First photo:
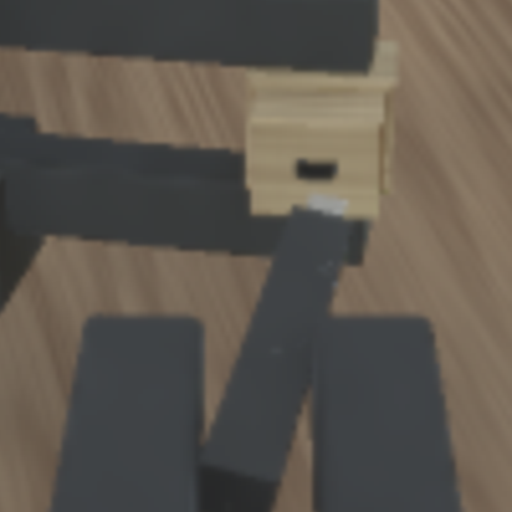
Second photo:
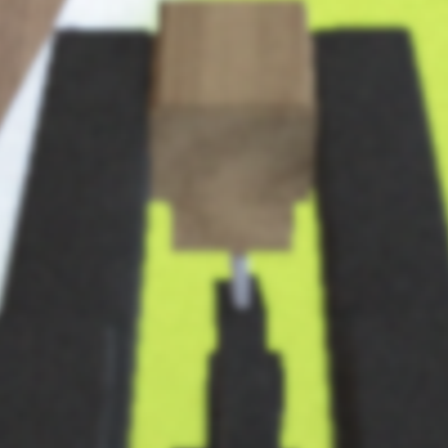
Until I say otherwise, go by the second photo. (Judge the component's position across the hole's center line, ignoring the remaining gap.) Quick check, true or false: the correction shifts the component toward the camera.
True

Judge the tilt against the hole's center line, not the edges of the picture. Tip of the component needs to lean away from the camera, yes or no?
No

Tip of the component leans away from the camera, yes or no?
Yes

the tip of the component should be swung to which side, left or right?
right

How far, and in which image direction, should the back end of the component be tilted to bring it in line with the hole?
1.9° to the left

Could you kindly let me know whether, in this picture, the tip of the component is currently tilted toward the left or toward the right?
The tip is tilted toward the left.
